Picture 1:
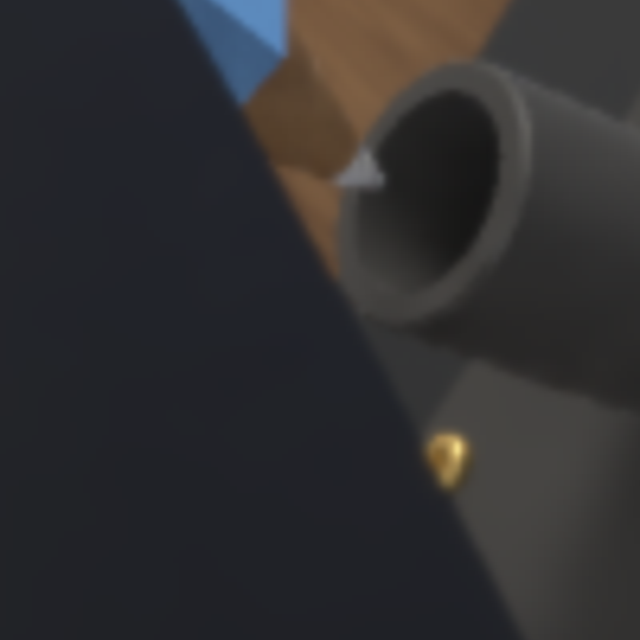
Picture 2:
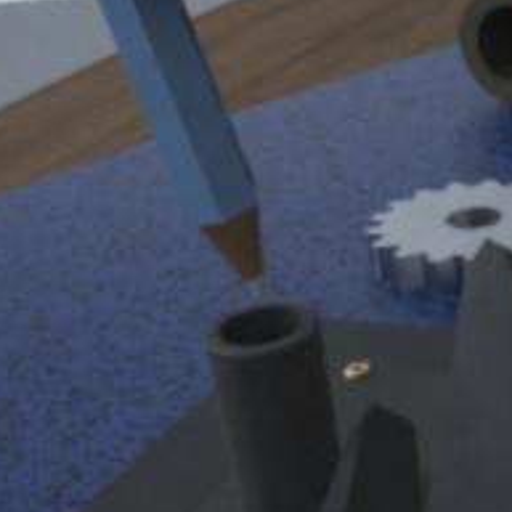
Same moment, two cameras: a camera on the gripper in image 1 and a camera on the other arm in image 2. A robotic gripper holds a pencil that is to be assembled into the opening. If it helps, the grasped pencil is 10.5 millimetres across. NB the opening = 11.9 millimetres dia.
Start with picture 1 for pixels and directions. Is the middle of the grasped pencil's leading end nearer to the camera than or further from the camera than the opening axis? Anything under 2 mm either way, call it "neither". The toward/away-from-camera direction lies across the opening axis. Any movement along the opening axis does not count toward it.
neither
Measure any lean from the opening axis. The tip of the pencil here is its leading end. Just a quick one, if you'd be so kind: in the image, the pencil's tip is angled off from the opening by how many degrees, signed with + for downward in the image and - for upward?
+13.0°
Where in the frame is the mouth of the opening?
(425, 191)
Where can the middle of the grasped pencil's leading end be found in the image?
(375, 184)
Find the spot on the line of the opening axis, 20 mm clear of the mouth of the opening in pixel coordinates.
(144, 76)
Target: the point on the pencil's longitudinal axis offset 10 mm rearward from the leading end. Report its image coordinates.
(256, 89)
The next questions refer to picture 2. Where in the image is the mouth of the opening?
(261, 325)
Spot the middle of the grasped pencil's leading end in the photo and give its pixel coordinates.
(262, 296)
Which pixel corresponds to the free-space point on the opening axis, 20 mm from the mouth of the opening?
(236, 187)
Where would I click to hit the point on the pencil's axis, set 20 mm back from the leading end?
(206, 161)
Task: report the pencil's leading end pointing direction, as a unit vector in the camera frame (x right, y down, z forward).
[0.31, 0.85, 0.43]
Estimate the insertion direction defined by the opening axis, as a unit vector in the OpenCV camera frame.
[0.10, 0.87, 0.48]
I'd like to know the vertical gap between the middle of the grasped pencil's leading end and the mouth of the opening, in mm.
4.0 mm
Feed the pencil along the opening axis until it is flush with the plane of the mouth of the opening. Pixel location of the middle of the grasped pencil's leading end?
(267, 323)
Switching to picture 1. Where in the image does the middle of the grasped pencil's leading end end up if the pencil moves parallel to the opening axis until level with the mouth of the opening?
(428, 205)
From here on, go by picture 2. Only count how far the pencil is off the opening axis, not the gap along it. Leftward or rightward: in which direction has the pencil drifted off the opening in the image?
Rightward
